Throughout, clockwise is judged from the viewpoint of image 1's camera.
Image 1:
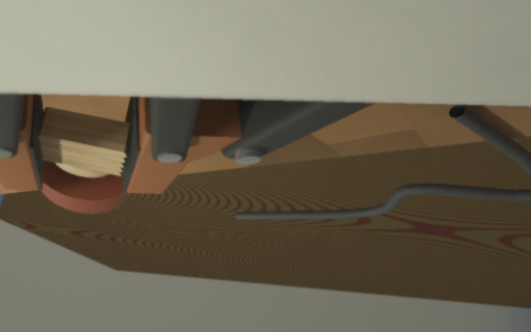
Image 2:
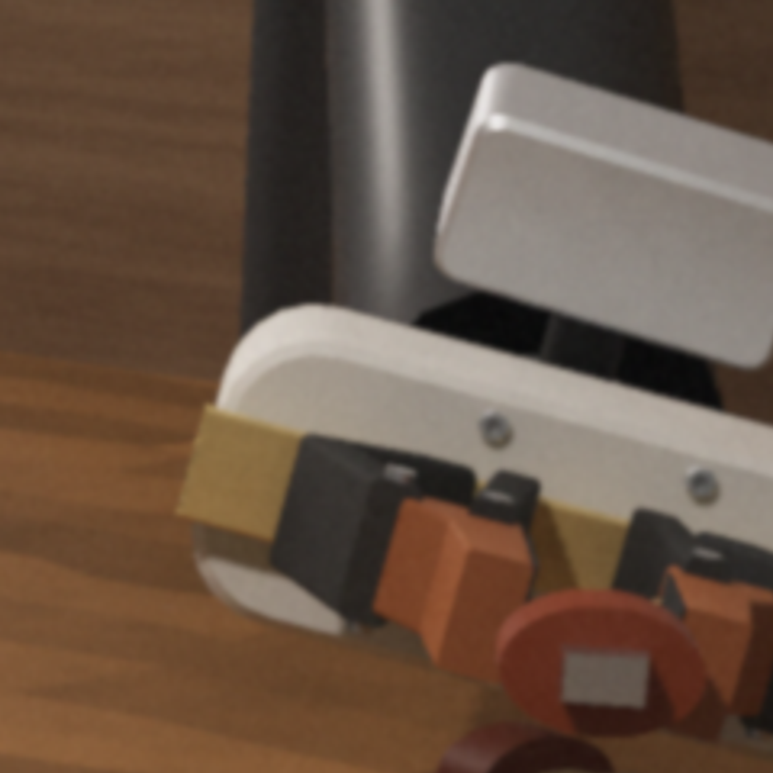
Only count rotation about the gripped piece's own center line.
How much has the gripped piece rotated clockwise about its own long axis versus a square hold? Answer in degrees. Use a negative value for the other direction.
+11
